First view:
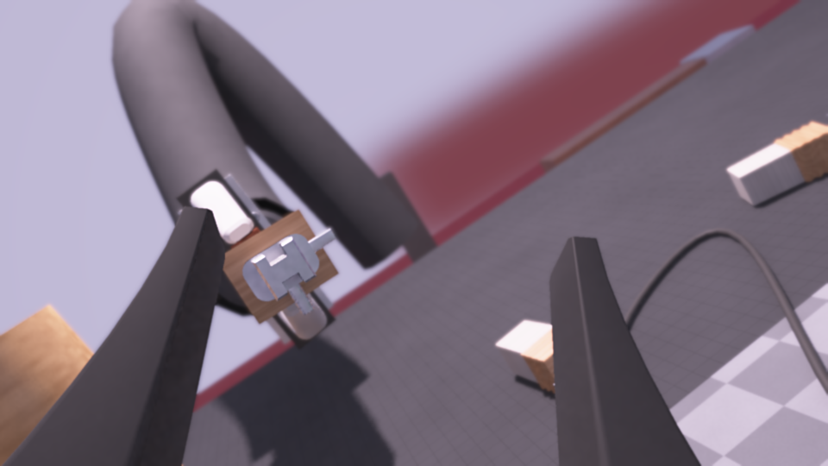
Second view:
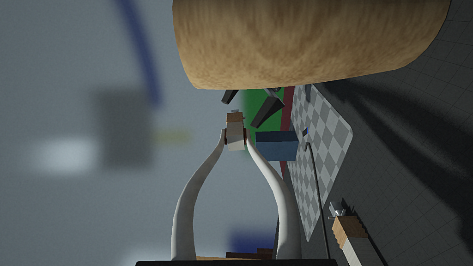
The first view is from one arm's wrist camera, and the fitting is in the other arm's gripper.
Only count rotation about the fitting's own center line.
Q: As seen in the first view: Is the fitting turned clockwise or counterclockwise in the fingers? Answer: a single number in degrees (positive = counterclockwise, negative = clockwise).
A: -6
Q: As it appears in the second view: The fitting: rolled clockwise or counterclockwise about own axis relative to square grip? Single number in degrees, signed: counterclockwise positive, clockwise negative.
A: 6
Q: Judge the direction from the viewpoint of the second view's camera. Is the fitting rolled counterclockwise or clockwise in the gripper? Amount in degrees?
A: 6 degrees counterclockwise
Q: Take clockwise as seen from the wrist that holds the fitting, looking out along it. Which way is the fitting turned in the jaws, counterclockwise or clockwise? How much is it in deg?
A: 6 degrees counterclockwise
